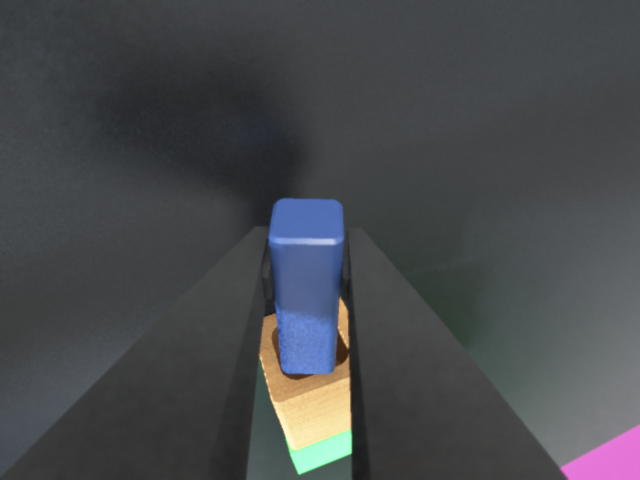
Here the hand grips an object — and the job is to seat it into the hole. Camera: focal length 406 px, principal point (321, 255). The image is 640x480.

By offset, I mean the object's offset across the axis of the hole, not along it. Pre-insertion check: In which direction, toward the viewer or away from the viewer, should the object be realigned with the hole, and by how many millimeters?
Away from the viewer, 6 mm

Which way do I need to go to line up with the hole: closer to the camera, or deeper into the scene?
Deeper into the scene.

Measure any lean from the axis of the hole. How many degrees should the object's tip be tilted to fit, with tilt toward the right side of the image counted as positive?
6.7°

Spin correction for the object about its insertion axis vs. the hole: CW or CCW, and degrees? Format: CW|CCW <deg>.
CCW 19.5
